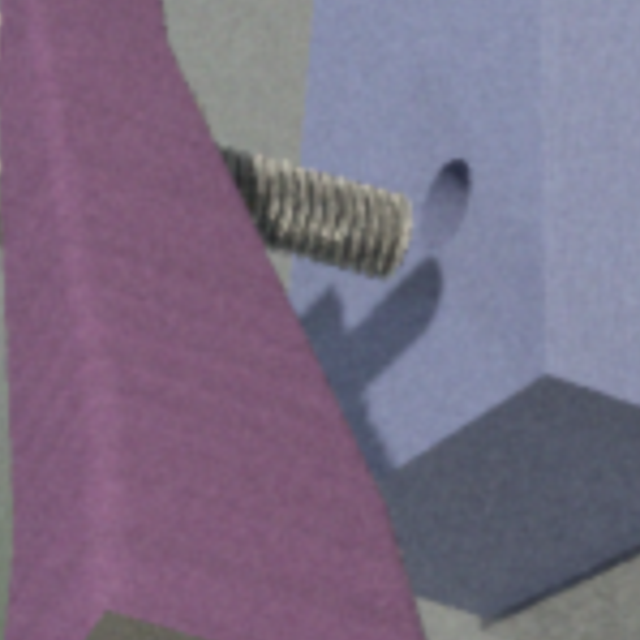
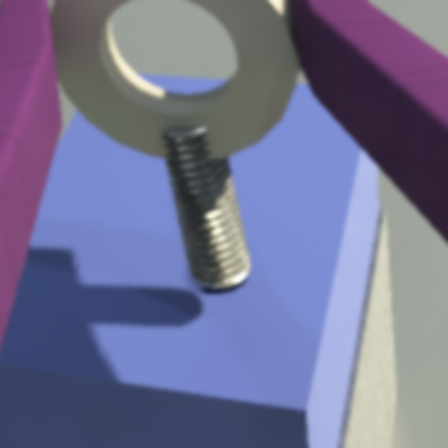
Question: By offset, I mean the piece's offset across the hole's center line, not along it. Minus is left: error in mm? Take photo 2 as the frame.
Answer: 1 mm
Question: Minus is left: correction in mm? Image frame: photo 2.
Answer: -1 mm
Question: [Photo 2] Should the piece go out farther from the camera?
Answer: Yes
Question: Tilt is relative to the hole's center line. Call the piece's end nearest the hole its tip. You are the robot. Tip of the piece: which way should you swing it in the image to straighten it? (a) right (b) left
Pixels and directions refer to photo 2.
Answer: b
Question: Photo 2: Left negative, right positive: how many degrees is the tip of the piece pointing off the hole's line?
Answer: 6°
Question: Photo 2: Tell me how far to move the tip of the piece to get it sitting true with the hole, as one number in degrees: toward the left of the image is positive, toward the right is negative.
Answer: 6°
